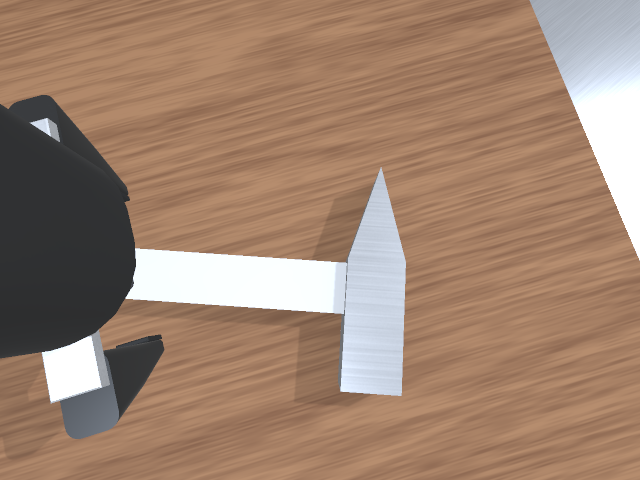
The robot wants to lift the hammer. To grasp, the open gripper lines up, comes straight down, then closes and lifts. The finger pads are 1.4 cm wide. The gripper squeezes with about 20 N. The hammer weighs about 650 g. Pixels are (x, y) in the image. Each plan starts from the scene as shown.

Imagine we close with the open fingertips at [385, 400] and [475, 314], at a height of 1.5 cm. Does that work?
No.

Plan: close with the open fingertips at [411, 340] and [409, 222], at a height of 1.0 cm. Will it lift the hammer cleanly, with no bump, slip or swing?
No.
